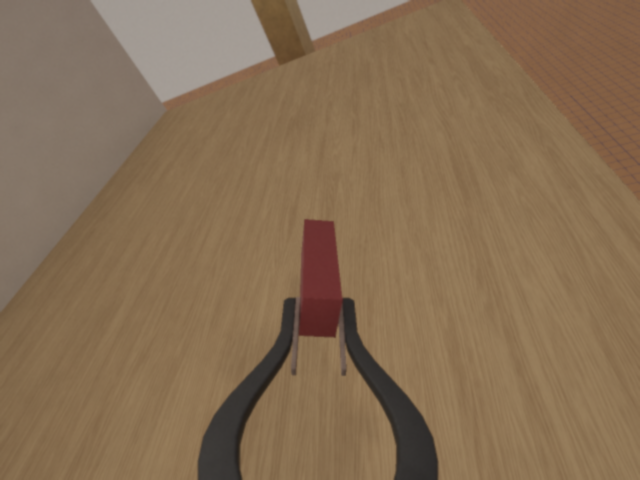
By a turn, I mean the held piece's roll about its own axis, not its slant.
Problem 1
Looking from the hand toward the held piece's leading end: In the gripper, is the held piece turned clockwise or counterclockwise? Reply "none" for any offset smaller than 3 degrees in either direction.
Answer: clockwise
